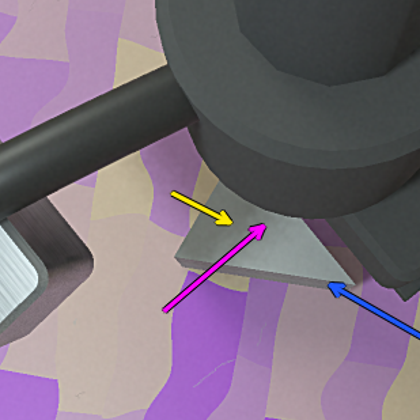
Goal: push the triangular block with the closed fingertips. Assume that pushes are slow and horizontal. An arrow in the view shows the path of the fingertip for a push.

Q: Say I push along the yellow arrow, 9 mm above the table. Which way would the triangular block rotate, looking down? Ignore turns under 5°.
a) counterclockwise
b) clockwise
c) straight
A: c
